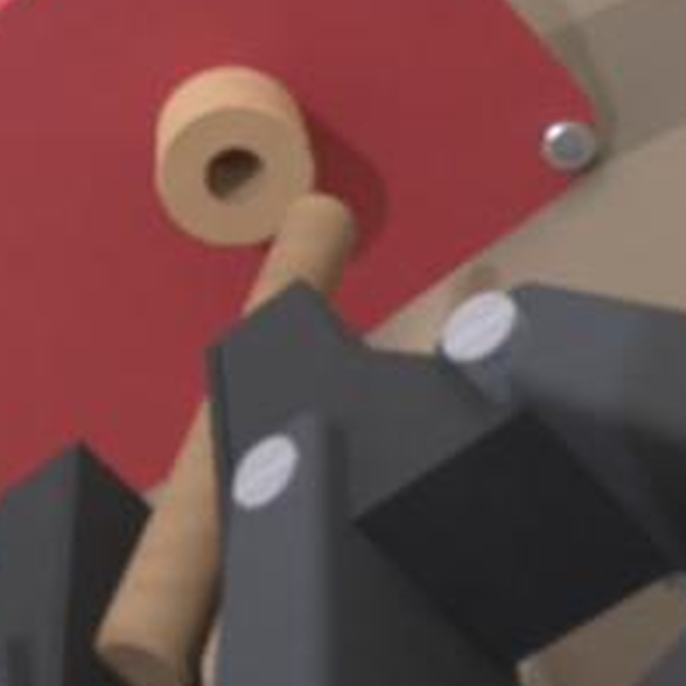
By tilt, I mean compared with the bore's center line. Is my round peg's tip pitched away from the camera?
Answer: No.
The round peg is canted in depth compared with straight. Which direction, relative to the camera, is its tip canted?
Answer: Toward the camera
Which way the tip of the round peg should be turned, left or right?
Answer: It should be turned to the left.
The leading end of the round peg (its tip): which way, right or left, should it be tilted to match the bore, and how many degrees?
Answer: Left, 22°
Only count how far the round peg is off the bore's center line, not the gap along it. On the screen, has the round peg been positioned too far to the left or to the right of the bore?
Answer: It has been positioned too far to the right.
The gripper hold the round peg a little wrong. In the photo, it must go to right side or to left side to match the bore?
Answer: Left side
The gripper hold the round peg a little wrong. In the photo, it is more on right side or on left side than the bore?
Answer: Right side
